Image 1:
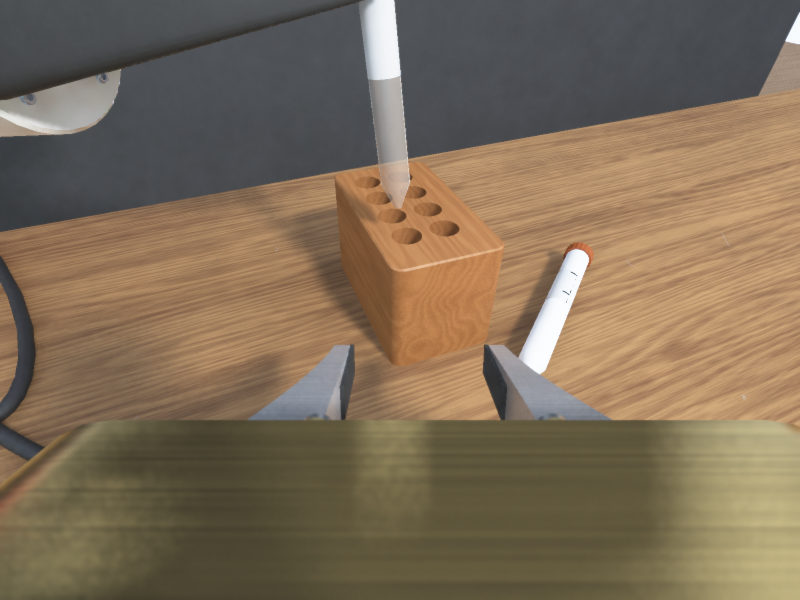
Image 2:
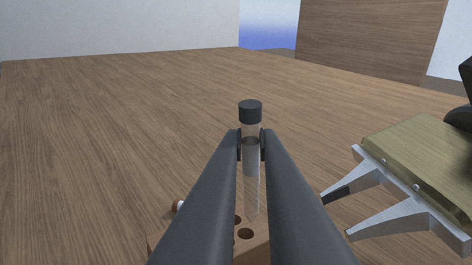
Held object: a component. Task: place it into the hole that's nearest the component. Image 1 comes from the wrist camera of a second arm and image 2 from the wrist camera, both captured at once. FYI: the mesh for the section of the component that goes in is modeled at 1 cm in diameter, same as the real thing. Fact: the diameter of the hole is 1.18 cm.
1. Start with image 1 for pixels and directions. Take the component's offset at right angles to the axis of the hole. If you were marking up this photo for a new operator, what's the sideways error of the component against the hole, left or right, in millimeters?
Left, 3 mm
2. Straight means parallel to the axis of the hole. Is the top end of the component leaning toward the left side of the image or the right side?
Left side
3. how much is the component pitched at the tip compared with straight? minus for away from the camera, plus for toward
+5.1°
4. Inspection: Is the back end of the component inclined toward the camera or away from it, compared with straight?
The back end is inclined 5.1° away from the camera.
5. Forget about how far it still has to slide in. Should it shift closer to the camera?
No
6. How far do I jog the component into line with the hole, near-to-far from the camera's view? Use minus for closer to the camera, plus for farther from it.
+3 mm
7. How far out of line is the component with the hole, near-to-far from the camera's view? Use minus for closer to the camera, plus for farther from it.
-3 mm
